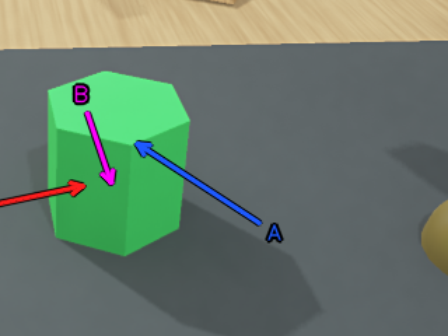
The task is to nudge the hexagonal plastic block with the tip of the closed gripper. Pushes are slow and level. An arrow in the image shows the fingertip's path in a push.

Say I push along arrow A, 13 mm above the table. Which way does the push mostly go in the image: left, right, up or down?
left

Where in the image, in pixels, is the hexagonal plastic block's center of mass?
(114, 160)

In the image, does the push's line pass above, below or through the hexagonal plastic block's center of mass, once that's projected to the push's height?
Above it

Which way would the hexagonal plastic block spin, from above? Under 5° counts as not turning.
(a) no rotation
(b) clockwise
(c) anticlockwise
c
